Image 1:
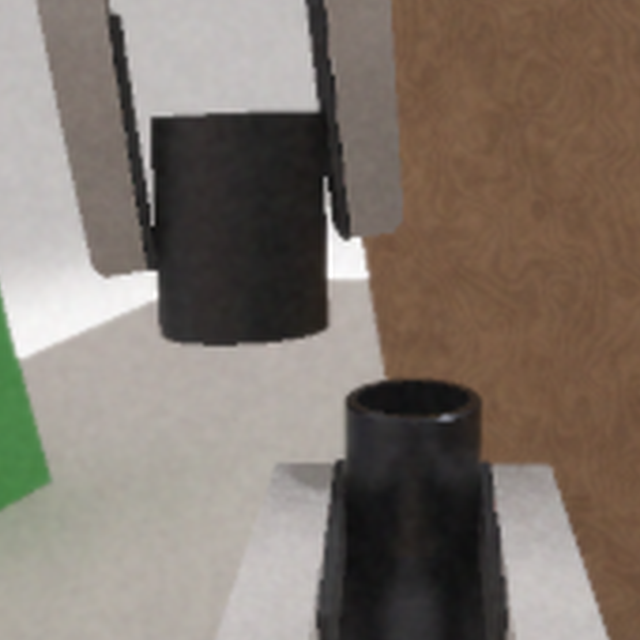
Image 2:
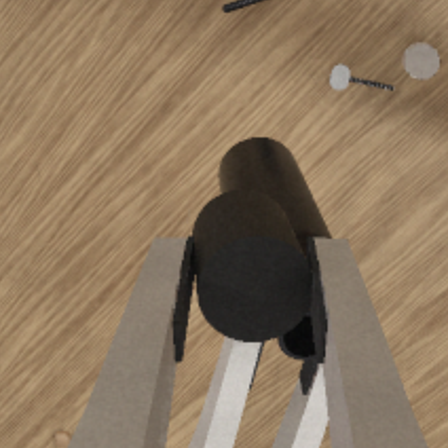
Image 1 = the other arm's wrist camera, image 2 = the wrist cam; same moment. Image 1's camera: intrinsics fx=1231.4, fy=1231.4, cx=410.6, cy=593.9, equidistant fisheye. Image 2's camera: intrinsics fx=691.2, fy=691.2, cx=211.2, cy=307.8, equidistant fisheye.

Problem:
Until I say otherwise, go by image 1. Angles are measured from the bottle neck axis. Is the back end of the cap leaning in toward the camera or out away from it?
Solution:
away
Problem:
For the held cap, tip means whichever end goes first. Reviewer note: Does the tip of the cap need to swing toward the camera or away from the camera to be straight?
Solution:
The tip needs to swing 5° away from the camera.
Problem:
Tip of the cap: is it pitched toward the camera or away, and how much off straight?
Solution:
Toward, 5°
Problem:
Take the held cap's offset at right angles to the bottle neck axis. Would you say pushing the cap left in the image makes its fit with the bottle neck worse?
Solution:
Yes
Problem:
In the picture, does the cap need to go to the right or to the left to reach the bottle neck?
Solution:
It needs to go to the right.
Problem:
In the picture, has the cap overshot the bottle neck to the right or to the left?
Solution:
It has overshot to the left.
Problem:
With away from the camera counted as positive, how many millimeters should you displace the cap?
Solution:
-25.0 mm
